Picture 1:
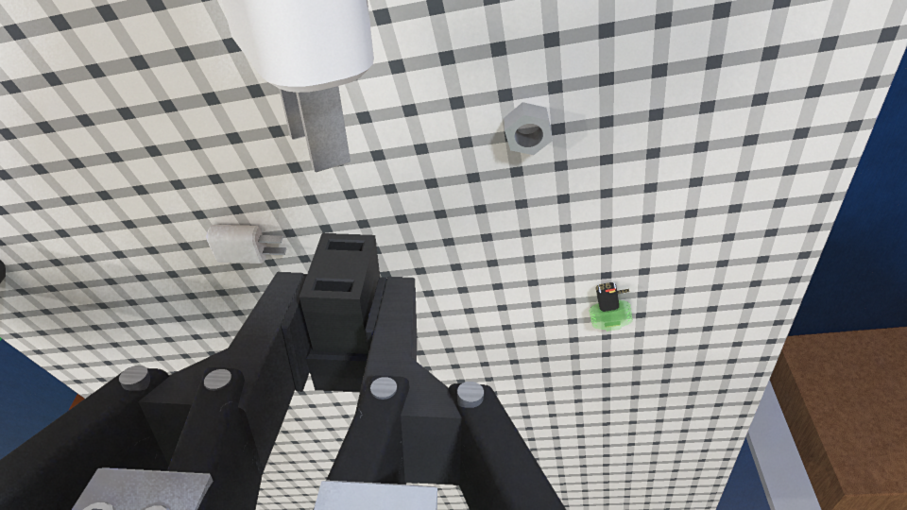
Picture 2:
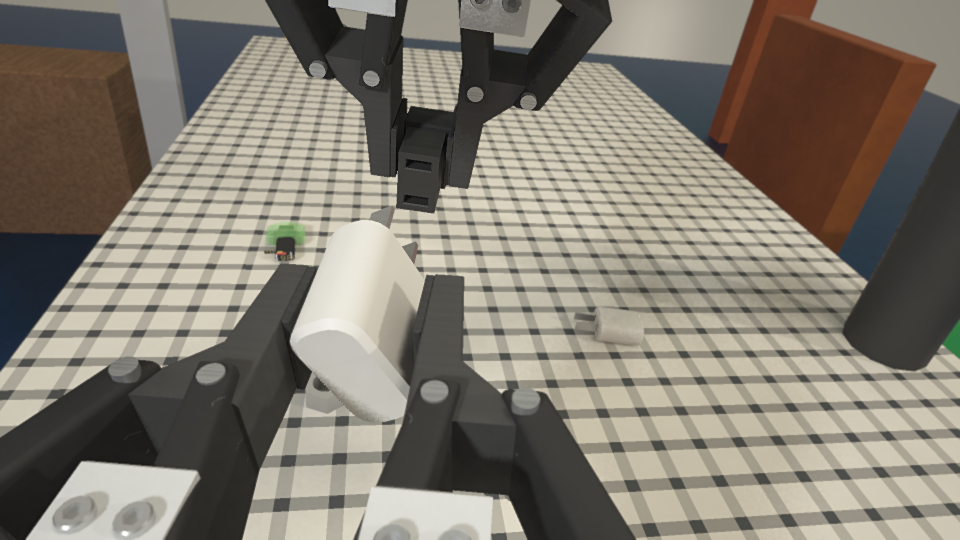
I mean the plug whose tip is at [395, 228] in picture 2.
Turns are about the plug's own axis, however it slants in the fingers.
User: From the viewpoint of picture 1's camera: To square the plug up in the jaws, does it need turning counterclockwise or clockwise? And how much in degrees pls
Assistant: Clockwise, 26°

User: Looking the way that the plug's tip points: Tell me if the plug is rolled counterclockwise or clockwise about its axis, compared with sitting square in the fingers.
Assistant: Counterclockwise

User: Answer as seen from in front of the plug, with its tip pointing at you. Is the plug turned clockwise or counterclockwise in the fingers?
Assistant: Clockwise
